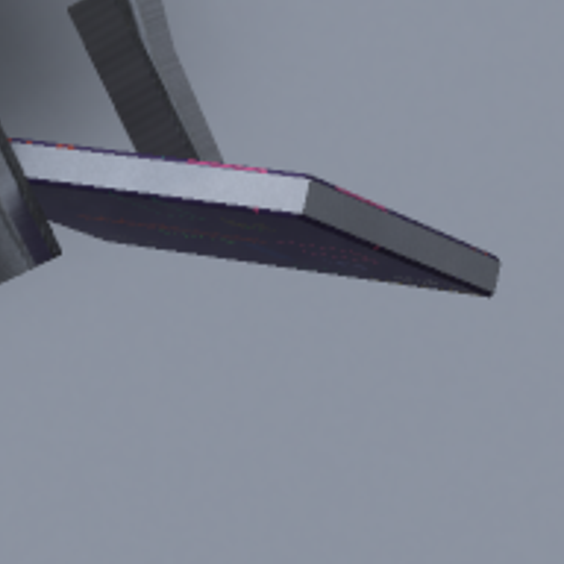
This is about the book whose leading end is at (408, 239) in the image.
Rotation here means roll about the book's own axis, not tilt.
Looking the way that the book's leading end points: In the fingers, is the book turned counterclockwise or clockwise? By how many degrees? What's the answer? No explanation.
counterclockwise, 29°
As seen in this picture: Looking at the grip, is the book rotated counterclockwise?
no
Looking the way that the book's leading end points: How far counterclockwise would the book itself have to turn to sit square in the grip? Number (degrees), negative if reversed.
-29
